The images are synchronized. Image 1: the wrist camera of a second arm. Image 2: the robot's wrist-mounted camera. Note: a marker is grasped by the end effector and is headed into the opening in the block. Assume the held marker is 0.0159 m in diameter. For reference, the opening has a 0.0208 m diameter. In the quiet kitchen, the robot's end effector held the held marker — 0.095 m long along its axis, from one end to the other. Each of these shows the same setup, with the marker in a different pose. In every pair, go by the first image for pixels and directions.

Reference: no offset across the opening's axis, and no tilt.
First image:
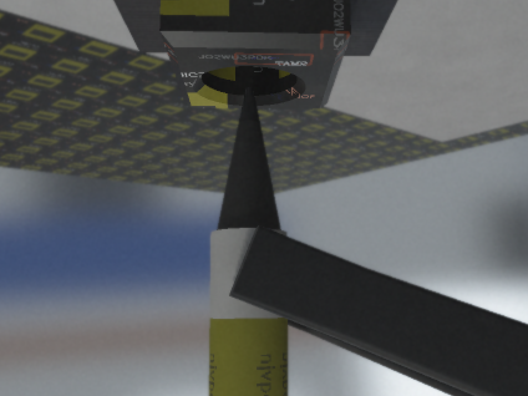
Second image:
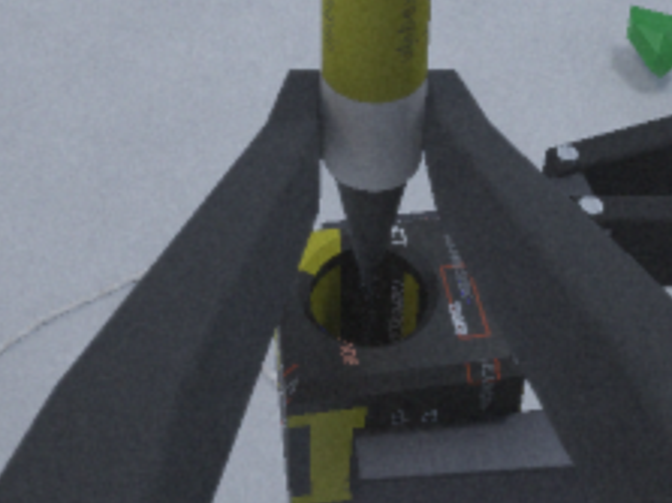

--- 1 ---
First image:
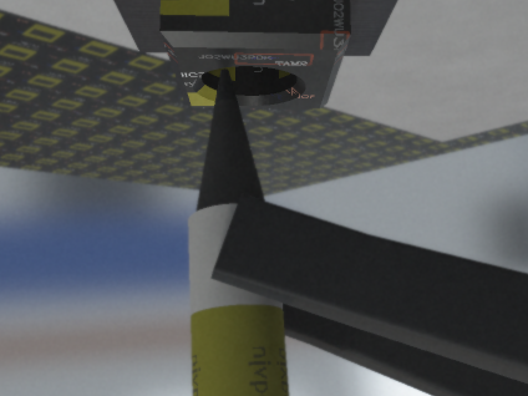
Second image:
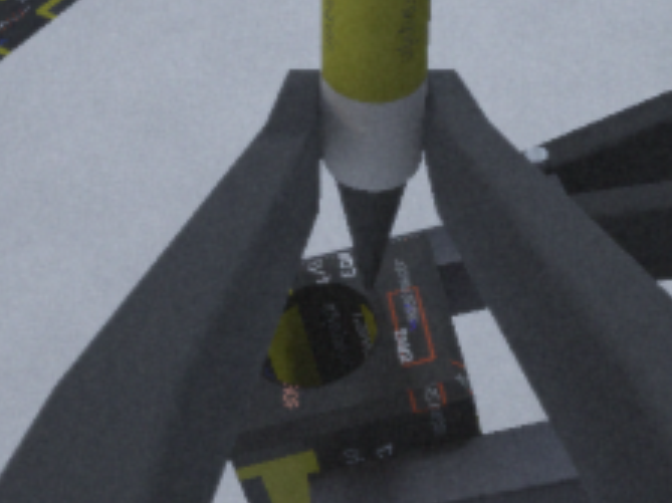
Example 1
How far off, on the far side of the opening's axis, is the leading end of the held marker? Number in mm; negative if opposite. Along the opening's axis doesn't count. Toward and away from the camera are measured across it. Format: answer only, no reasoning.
-10.2
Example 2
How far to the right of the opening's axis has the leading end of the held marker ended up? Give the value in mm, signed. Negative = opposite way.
-5.1

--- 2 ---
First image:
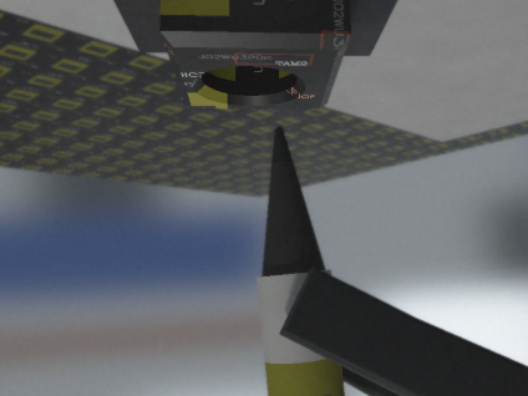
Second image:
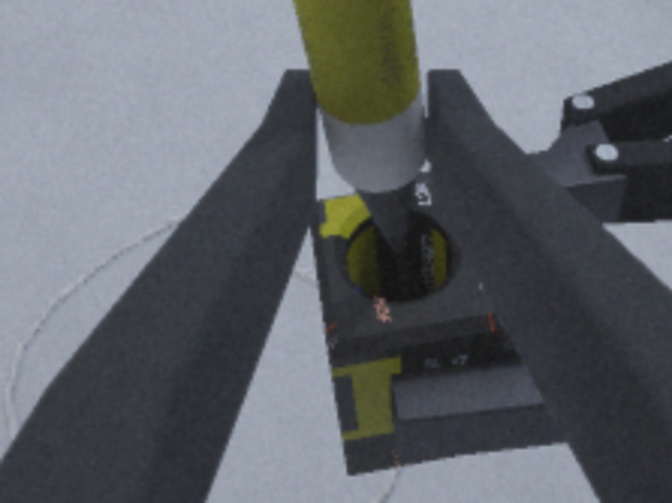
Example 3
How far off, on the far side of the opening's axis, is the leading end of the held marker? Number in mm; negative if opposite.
1.0
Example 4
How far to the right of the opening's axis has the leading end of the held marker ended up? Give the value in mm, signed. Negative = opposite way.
6.3

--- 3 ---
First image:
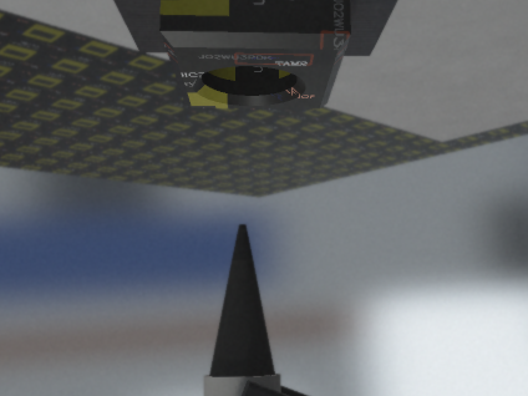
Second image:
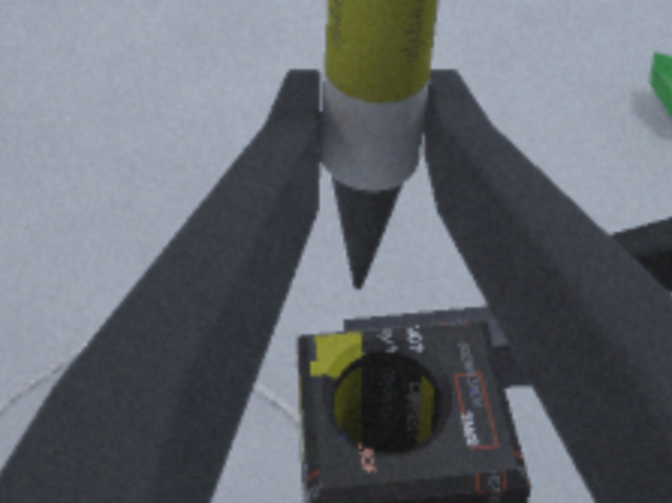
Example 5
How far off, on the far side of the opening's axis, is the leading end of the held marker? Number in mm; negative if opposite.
5.7
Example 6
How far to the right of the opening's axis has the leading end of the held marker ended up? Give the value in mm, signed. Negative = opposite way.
-1.4

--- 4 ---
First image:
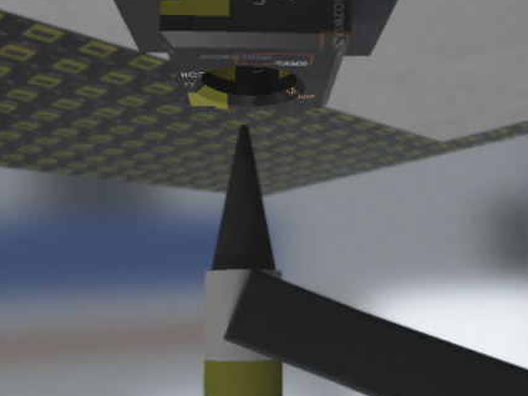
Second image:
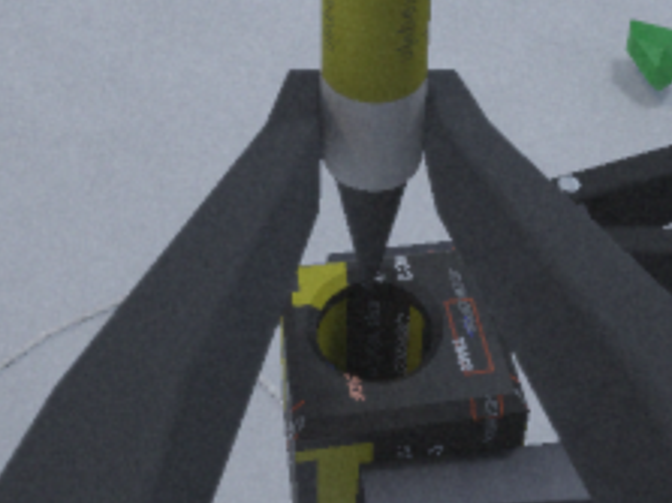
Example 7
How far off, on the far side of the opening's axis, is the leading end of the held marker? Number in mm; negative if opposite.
1.1
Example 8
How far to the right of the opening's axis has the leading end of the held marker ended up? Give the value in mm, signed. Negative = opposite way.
-1.1
